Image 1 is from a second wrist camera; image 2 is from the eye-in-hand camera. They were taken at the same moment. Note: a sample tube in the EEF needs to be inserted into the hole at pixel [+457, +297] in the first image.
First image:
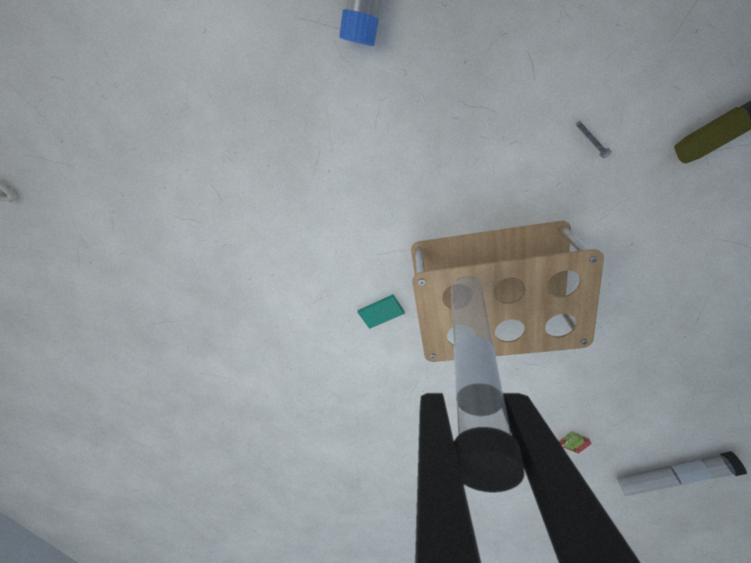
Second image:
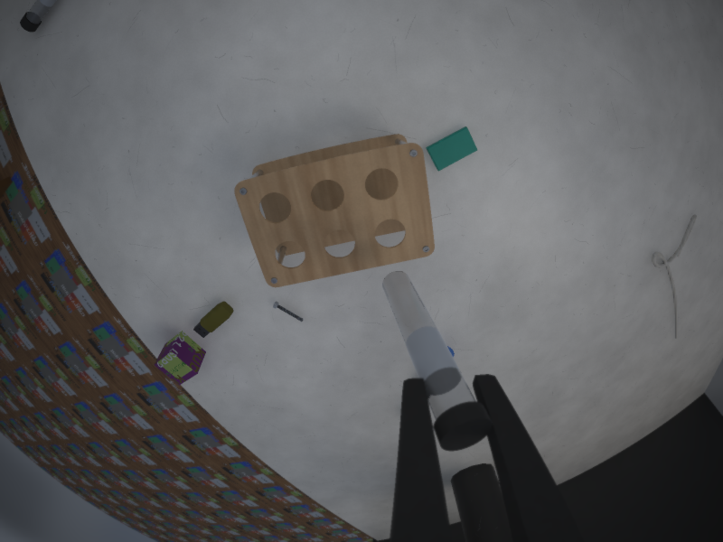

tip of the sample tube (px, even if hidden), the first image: (466, 288)
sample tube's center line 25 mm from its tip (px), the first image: (469, 317)
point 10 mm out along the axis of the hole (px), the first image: (459, 306)
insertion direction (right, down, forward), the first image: [0.07, -0.49, 0.87]
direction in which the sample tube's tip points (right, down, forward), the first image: [0.16, -0.48, 0.86]
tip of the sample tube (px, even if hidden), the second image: (395, 282)
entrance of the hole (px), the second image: (390, 233)
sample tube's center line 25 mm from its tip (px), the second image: (408, 309)
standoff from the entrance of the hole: 2.17 cm
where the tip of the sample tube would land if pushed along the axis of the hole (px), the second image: (389, 263)
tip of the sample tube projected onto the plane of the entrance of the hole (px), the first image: (460, 268)

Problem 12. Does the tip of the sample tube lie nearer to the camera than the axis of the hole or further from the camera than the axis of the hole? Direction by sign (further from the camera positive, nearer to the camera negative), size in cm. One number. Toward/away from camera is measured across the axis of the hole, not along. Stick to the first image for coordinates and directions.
-1.82

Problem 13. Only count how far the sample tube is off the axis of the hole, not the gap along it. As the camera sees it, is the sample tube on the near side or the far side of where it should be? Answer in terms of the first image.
the near side

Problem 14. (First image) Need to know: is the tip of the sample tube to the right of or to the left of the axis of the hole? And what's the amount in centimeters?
0.57 cm right

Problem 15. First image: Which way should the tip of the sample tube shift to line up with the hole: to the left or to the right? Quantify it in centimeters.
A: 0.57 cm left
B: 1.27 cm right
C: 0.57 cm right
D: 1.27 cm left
A

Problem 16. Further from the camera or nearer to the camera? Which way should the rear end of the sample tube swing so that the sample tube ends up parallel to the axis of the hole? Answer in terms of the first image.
further

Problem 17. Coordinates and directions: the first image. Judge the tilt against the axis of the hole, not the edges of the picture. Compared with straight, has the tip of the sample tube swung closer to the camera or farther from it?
farther

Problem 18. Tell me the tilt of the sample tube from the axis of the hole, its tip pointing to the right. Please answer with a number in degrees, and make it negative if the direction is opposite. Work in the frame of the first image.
5

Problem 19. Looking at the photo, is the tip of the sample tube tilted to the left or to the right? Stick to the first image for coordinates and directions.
To the right.
